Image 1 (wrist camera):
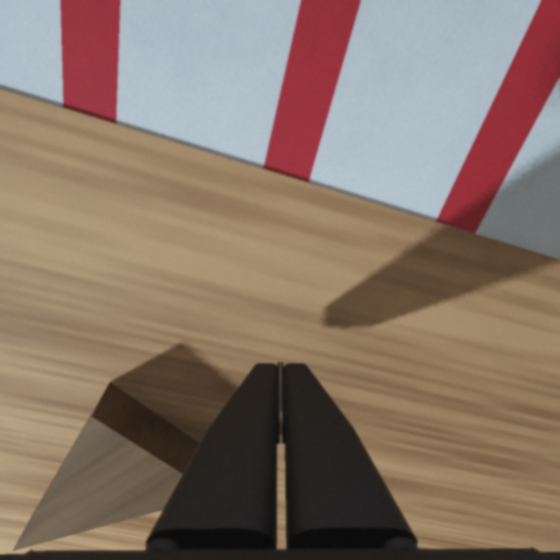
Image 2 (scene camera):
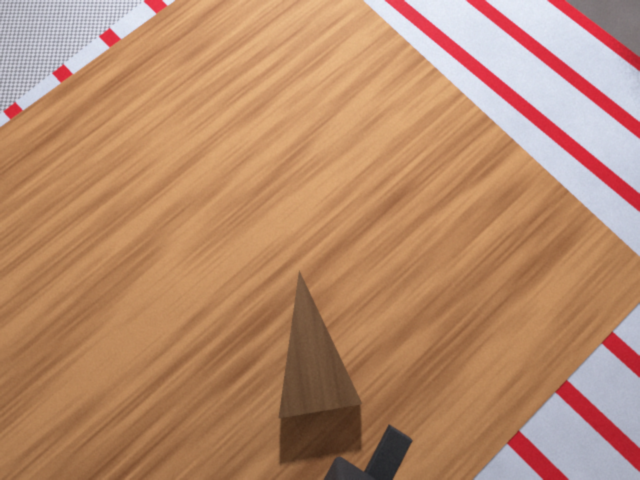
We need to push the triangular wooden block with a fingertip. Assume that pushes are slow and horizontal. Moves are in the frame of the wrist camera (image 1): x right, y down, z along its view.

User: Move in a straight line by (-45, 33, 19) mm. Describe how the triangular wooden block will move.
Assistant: It slides along with almost no turn.

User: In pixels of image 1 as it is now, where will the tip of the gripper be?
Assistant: (147, 456)

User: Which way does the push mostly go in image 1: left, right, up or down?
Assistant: left

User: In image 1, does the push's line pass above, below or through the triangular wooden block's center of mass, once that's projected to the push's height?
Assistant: Through it

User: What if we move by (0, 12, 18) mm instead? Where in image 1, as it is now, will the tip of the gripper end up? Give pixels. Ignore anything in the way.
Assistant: (280, 395)
